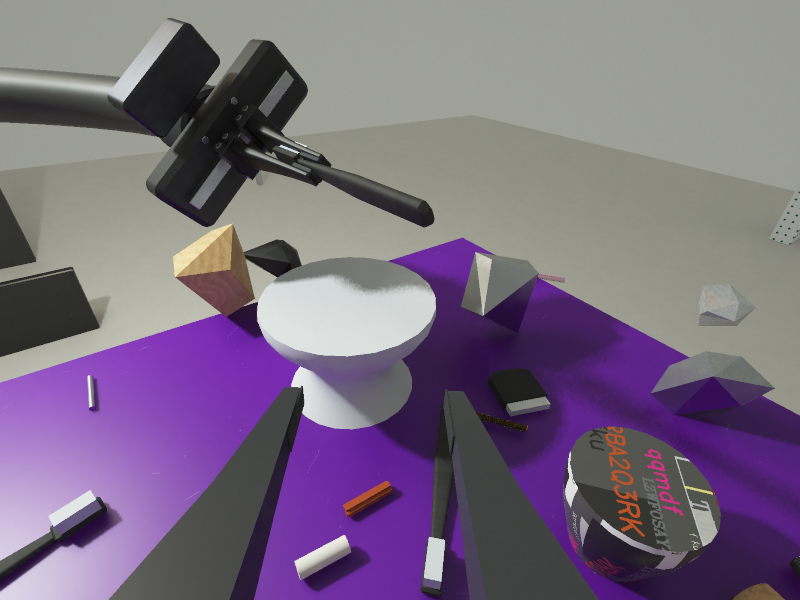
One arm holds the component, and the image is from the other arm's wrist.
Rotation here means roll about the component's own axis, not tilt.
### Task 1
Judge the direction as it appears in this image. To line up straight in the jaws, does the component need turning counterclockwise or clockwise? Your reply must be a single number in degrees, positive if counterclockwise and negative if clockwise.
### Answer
17

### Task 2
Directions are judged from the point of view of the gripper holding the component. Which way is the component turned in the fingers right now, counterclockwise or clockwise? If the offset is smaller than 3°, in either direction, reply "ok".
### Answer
counterclockwise

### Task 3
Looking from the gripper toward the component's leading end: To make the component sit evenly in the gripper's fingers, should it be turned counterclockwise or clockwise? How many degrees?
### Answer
17° clockwise

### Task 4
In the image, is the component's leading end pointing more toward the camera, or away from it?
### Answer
toward
